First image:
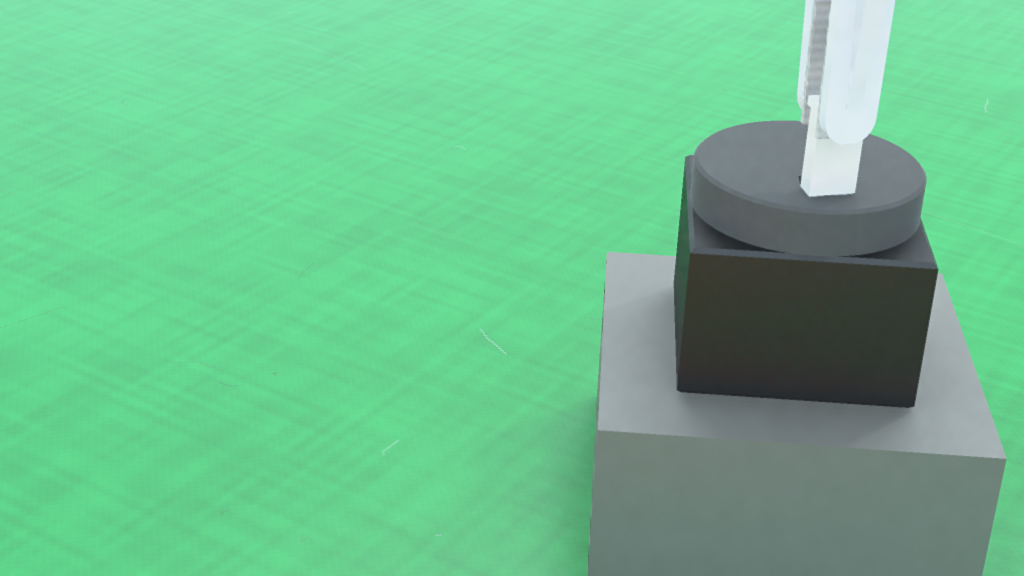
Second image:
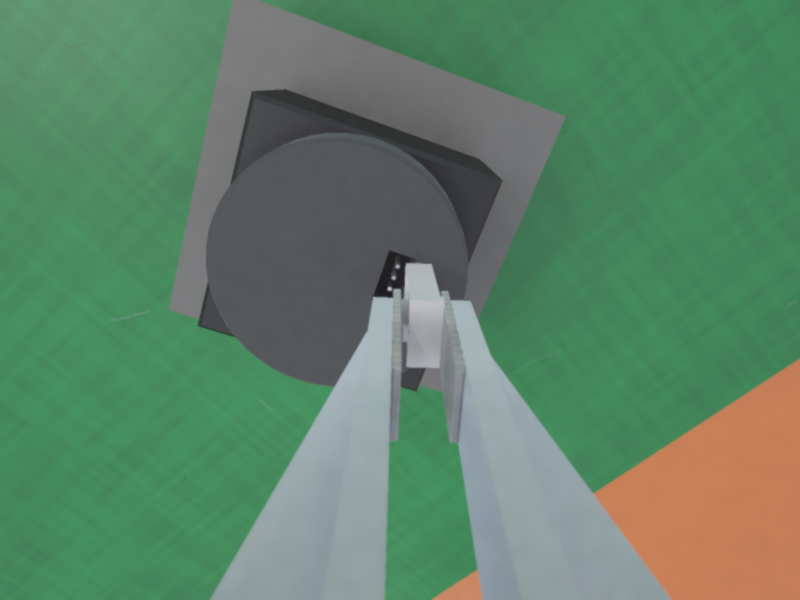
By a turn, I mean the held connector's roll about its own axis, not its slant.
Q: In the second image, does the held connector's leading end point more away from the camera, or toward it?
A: away
